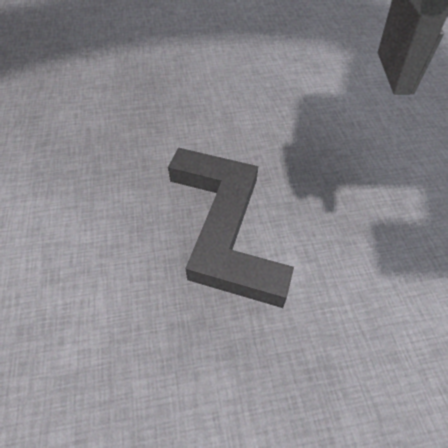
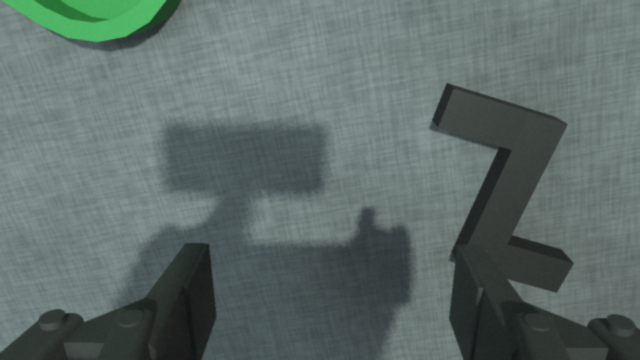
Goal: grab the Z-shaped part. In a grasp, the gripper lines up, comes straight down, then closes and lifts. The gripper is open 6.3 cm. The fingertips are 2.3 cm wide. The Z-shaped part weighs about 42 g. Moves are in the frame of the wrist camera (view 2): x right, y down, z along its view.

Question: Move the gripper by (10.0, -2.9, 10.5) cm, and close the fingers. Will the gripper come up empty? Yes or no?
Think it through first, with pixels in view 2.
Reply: Open fingertips: (467, 175) and (600, 175)
Their height above the table: 1.9 cm
Way in: clear.
Between the pads: nothing. They close 0.4 cm short of it.
Answer: Yes

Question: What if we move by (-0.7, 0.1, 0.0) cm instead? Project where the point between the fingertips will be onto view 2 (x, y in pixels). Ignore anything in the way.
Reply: (307, 285)

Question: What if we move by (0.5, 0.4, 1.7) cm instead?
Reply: (346, 282)
